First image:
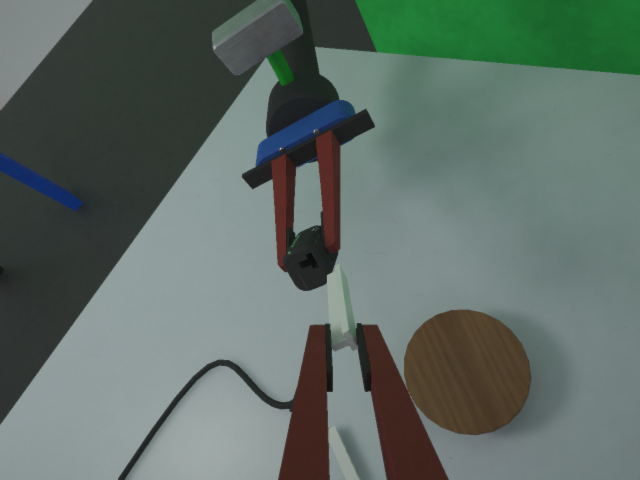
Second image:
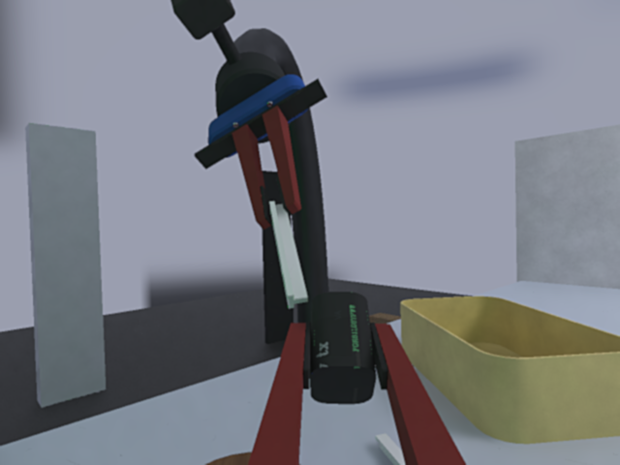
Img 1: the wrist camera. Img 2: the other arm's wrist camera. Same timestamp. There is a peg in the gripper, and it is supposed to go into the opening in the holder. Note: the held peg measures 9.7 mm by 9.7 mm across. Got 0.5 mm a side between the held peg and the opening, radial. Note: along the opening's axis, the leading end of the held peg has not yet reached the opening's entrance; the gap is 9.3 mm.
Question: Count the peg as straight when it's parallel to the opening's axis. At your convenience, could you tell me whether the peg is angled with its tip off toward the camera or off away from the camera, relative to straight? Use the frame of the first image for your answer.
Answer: Away
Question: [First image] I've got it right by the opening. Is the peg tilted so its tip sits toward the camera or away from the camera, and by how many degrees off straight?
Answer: Tip away from the camera, 9°
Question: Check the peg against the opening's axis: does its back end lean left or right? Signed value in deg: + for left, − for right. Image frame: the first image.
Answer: -8
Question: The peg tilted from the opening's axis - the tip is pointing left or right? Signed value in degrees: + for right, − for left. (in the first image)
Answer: -8
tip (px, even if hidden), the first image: [335, 273]
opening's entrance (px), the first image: [307, 262]
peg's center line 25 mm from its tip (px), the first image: [337, 291]
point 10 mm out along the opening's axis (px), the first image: [304, 270]
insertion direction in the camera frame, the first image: [0.18, -0.37, 0.91]
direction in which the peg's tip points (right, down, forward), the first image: [0.00, -0.28, 0.96]
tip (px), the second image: [298, 301]
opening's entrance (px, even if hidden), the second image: [331, 303]
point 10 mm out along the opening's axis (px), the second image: [330, 287]
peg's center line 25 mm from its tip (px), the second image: [290, 265]
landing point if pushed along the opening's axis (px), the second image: [297, 316]
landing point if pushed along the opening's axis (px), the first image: [337, 267]
